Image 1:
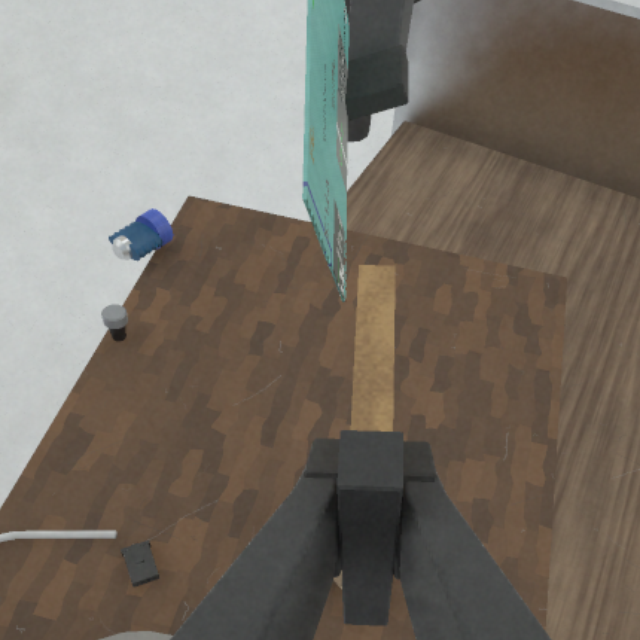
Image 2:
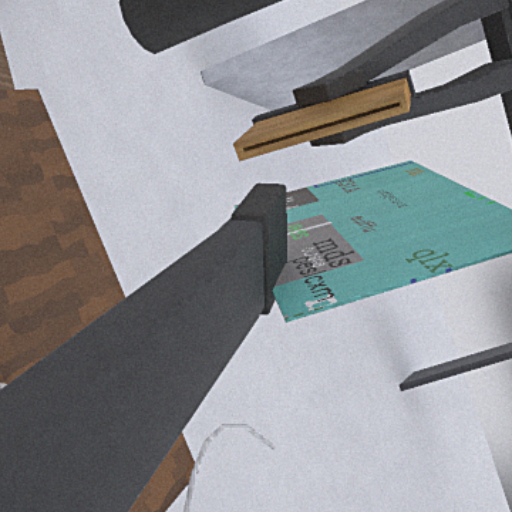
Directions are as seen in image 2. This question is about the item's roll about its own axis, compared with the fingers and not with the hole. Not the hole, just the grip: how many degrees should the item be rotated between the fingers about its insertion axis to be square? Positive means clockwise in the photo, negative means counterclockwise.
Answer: 12.8°

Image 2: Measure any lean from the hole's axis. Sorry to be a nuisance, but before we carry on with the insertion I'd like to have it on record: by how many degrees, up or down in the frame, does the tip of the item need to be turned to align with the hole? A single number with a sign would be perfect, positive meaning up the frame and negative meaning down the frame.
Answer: +4.3°

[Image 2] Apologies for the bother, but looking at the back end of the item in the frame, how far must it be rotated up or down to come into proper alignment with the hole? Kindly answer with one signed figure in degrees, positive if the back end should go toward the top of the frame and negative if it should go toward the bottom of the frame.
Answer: -4.3°

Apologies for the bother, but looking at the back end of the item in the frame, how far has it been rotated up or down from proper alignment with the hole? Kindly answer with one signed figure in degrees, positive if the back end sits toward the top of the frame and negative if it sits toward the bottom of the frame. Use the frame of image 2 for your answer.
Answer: +4.3°

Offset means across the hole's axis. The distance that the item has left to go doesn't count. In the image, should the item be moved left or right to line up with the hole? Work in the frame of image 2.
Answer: Left

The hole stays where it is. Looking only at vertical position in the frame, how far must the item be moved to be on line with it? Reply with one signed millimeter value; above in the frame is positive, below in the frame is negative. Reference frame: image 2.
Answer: +10.4 mm

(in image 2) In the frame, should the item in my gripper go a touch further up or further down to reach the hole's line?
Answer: up

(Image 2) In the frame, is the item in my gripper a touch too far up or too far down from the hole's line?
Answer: down

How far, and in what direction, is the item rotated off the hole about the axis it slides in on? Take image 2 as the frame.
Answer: 6.7 degrees clockwise

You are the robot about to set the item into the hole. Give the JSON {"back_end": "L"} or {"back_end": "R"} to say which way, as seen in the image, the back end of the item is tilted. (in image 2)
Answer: {"back_end": "R"}

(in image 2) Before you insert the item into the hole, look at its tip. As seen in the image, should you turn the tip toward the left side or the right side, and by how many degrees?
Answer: The right side, 20.1 degrees

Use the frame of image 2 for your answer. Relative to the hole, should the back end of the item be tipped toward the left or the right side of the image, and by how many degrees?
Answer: Toward the left side, 20.1 degrees
